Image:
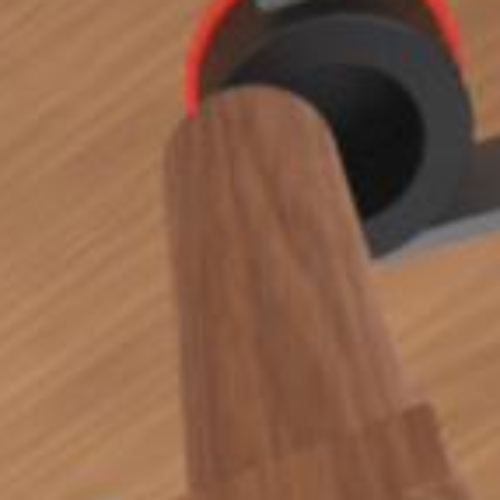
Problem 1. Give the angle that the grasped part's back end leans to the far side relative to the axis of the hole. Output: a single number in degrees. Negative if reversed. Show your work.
Tip at (248, 169)
50 mm back along its center line: (286, 368)
If it were straight, that would be at (272, 383)
The difference has a component of 11.7 px to the near side
At about 8.77 px/mm, that's 11.7 / 8.77 = 1.3 mm
Its back end leans asin(1.3 / 50) = 1° that way, so its tip points to the far side
Answer: -1
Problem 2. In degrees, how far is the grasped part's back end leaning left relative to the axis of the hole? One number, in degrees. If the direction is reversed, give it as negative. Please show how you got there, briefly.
Tip at (248, 169)
50 mm back along its center line: (286, 368)
If it were straight, that would be at (272, 383)
The difference has a component of 16.4 px right
At about 10.45 px/mm, that's 16.4 / 10.45 = 1.6 mm
Its back end leans asin(1.6 / 50) = 2° that way, so its tip points left
Answer: -2
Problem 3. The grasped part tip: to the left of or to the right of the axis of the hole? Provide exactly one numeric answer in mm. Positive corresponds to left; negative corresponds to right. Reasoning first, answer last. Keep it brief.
Tip at (248, 169), hole at (335, 148)
Gap along the axis ≈ 3.0 mm
Pushed straight in, it lands at (247, 159)
Its miss has a component of 88.7 px left
Scale that way ≈ 8.36 px/mm
Offset = 88.7 / 8.36 = 10.6 mm
Answer: 10.6
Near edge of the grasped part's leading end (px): (233, 88)
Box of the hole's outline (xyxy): [246, 63, 425, 228]
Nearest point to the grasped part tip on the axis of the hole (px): (337, 158)
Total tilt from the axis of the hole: 2°
